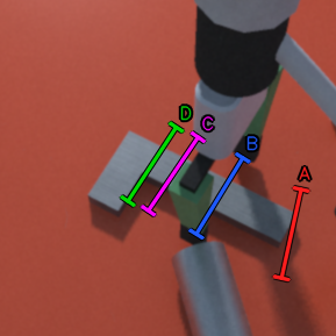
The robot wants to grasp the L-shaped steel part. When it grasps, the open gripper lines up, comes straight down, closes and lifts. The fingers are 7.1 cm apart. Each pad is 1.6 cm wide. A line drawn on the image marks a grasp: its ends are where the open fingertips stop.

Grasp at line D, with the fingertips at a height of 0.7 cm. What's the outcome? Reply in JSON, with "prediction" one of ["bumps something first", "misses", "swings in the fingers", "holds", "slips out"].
{"prediction": "bumps something first"}
